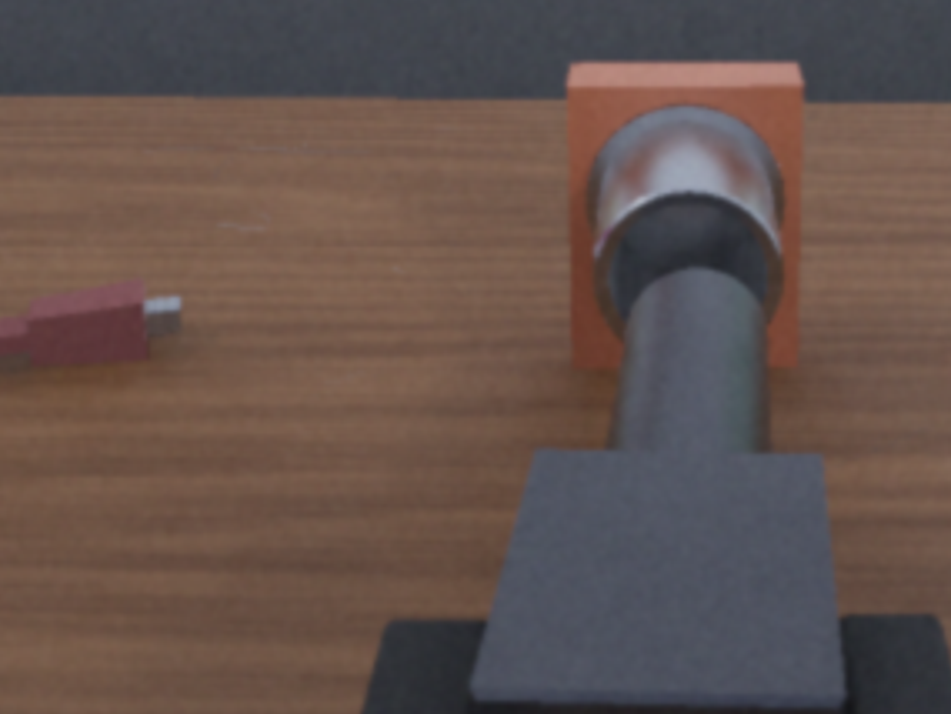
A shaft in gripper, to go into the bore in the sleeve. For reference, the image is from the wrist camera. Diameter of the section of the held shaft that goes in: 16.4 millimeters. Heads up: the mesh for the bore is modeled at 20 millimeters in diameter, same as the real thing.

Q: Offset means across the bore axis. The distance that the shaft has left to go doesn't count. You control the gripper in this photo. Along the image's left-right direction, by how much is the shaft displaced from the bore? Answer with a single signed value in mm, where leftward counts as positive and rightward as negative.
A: -0.8 mm
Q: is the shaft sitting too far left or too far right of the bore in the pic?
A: too far right
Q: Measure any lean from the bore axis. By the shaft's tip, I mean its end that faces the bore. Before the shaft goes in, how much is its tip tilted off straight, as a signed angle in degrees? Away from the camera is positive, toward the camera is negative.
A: +3°
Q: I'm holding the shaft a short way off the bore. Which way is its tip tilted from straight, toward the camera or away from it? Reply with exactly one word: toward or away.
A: away
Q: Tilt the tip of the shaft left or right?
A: Left
